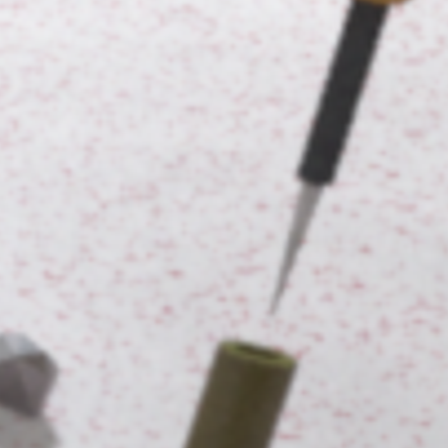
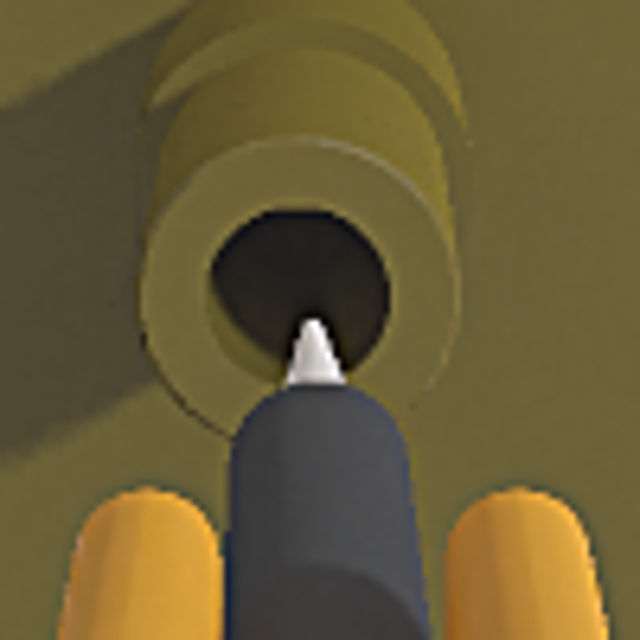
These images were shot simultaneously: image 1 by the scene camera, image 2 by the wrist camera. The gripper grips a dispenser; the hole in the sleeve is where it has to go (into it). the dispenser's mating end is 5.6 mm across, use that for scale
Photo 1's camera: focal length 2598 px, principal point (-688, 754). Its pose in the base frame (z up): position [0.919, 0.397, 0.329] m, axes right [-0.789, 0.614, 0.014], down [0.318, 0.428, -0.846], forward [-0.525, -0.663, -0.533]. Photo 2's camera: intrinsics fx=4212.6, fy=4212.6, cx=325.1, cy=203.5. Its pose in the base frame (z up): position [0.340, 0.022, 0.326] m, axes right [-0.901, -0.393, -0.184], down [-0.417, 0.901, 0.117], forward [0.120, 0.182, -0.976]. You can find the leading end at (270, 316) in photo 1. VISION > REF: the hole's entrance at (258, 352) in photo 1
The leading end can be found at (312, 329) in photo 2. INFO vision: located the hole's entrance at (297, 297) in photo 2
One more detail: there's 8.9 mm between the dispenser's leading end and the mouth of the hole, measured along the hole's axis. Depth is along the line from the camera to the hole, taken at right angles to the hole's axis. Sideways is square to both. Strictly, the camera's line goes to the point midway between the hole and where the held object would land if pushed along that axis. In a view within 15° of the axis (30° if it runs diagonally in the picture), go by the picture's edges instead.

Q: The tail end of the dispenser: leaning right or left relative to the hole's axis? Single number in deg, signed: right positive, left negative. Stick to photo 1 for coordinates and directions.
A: -1
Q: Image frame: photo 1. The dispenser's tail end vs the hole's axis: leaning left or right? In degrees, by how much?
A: left, 1°
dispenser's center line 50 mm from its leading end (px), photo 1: (336, 111)
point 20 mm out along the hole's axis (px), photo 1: (285, 273)
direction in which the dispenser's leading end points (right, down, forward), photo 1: [-0.16, 0.90, 0.40]
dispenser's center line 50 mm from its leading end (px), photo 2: (322, 550)
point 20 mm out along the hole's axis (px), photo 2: (295, 375)
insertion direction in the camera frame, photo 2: [0.00, -0.20, 0.98]
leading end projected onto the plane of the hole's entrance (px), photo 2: (312, 296)
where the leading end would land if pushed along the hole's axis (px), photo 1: (259, 351)
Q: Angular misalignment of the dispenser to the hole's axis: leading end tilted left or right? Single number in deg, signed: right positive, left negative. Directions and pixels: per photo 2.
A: -1
